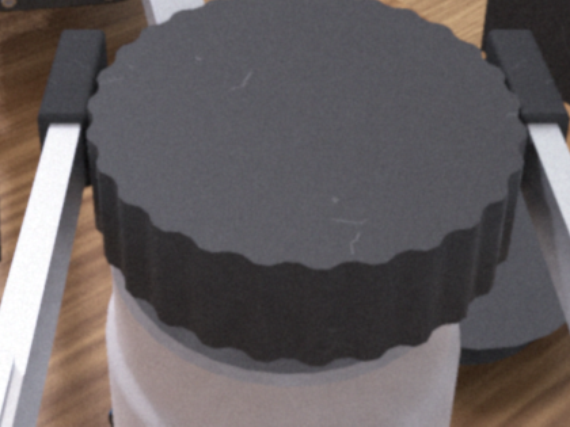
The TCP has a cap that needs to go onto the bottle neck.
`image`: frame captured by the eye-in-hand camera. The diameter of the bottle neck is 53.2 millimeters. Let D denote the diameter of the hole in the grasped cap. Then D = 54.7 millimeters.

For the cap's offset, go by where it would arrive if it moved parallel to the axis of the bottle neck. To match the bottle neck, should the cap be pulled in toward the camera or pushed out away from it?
Pushed out

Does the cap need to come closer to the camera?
No.

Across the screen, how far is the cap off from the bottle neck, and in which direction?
2.4 mm to the right

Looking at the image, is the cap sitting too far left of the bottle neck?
No

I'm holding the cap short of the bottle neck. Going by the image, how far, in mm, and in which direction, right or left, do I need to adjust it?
2.4 mm, left
